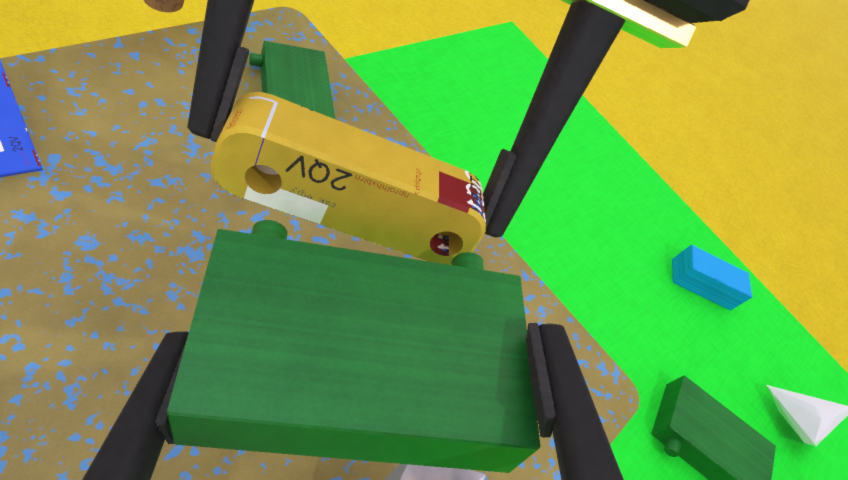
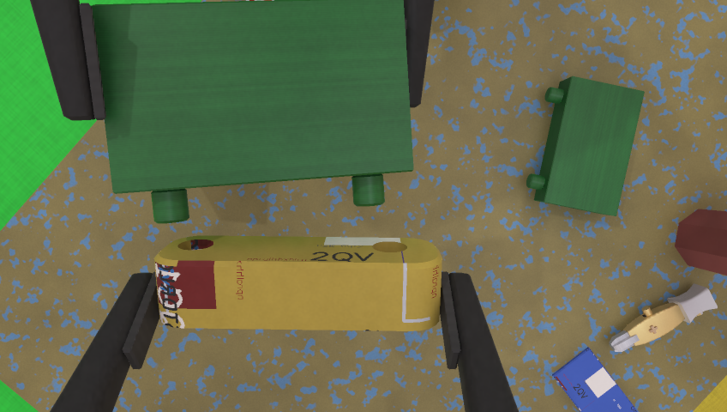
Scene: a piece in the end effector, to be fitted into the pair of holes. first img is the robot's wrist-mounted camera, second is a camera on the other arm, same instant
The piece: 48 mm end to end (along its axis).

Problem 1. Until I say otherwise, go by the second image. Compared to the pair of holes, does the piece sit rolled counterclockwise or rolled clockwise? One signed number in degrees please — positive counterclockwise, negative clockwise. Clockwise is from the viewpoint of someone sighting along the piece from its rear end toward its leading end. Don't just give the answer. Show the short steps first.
Across its leading end, its midline runs from [155, 223] to [384, 203]
Matched to the pair of holes, that would run from [162, 220] to [386, 205]
So it's rolled about 10° counterclockwise
Answer: 10
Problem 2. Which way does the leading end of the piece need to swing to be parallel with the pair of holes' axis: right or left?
Left
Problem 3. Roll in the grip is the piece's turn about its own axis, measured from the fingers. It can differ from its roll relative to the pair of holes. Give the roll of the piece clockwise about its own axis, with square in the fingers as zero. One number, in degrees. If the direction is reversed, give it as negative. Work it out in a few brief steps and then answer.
Across its leading end, its midline runs from [155, 223] to [384, 203]
Square in the fingers, that would run from [152, 226] to [374, 201]
So it's rolled about 16° clockwise
Answer: 16
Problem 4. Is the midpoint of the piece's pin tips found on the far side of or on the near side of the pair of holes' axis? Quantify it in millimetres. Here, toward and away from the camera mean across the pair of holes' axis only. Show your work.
The second image: leading end at [273, 213], pair of holes at [292, 245]
The first image: leading end at [372, 245], pair of holes at [358, 213]
Let g be the gap along the axis, d the offset away from the second image's camera, and s the offset to the right in the second image
s ≈ -4.4 mm
In the second image it looks 8.1 mm out along the axis: 0.95 g + 0.31 d + 0.01 s = 8.1
In the first image it looks 7.0 mm out along the axis: 0.65 g + 0.76 d - 0.05 s = 7.0
Solving: g = 7.9 mm, d = 2.2 mm
Answer: Far side, 2.2 mm
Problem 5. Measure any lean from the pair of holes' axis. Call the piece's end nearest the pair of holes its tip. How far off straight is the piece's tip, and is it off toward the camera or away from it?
9°, toward the camera
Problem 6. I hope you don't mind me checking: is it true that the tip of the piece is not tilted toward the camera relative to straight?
No
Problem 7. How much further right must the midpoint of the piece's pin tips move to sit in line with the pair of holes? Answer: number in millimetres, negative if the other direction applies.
4.4
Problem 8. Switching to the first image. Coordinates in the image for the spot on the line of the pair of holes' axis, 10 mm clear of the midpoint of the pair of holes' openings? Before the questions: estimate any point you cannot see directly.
[354, 241]
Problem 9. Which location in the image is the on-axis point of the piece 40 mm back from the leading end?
[360, 407]
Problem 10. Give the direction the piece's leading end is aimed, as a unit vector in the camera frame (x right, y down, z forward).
[0.00, -0.79, 0.61]
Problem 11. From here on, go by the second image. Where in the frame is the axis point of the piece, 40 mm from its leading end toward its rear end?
[258, 44]
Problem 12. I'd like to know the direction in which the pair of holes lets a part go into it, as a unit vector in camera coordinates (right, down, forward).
[-0.01, 0.97, 0.24]
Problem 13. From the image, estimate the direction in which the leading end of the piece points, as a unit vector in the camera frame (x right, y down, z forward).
[0.07, 0.99, 0.09]
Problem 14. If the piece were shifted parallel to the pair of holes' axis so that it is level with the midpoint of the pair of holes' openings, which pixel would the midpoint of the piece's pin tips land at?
[274, 243]
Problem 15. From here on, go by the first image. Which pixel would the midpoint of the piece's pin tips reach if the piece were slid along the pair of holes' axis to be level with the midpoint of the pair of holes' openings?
[374, 223]
